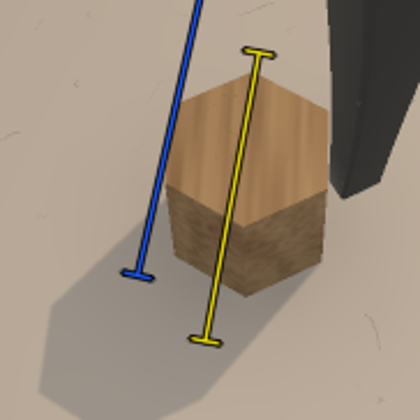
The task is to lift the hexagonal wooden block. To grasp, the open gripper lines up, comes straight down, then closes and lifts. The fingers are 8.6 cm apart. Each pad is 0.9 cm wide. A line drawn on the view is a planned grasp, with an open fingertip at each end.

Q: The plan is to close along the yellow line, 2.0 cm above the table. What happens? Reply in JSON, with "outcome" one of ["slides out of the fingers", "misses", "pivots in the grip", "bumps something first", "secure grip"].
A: {"outcome": "secure grip"}
